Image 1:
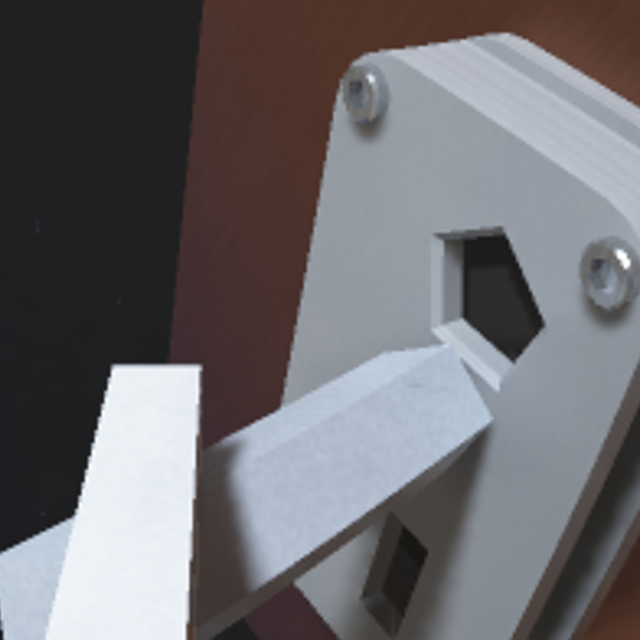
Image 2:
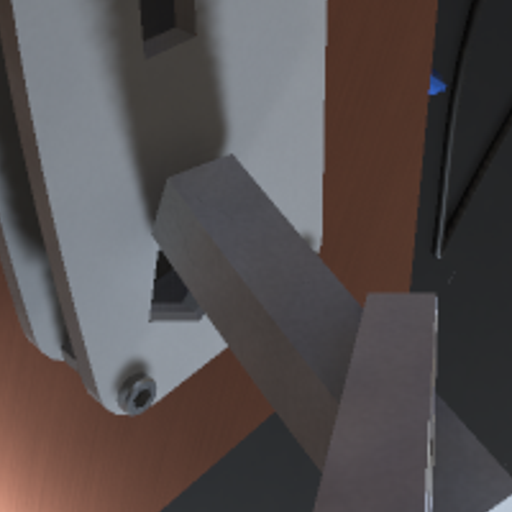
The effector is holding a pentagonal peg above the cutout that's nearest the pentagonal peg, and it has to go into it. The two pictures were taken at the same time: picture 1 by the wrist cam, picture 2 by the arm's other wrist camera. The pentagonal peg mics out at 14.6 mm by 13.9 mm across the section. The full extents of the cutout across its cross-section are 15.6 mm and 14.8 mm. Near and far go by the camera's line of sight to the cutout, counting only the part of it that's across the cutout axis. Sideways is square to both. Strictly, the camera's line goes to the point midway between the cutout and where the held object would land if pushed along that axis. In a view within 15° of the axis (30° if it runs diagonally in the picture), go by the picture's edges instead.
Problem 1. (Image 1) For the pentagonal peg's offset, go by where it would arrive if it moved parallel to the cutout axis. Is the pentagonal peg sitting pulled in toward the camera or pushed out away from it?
Pushed out away from the camera, 10.7 mm.

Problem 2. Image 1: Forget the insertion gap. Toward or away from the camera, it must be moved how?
Toward the camera

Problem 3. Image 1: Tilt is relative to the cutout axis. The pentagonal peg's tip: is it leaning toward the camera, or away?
away

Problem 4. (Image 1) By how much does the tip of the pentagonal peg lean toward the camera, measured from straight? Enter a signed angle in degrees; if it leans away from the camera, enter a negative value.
-16°

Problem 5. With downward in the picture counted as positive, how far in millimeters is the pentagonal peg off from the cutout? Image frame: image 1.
+7.9 mm

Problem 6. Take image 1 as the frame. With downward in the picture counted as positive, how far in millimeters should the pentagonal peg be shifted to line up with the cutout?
-7.9 mm

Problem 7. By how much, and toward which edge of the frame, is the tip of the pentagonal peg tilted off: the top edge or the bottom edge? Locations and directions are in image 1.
6° toward the top edge

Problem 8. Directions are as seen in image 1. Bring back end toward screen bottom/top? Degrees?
Toward screen top, 6°
